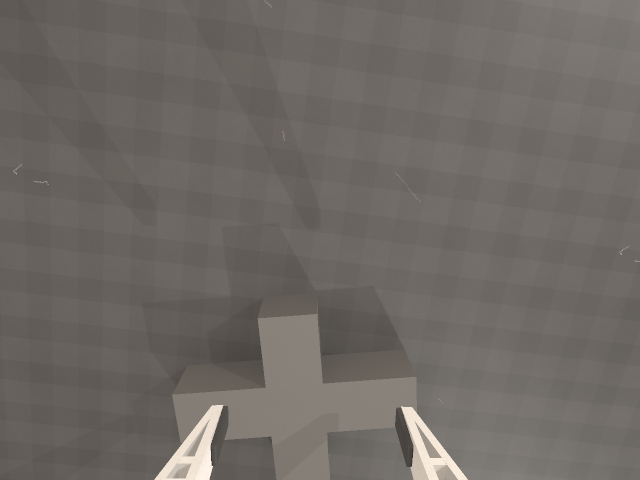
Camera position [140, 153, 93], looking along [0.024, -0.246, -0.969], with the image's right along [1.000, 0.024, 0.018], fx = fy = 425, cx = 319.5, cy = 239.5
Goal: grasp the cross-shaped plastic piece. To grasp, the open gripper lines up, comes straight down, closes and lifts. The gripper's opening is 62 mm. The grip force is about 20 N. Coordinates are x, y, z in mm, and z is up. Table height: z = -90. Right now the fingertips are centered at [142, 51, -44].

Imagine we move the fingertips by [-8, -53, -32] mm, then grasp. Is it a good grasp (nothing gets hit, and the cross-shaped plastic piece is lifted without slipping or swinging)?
Yes.

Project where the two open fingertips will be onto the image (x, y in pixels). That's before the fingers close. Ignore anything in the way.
[227, 467] and [358, 468]

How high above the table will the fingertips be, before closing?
15 mm

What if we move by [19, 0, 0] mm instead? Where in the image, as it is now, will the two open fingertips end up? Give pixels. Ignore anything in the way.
[279, 415] and [445, 416]

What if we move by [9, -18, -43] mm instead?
[266, 390] and [395, 391]
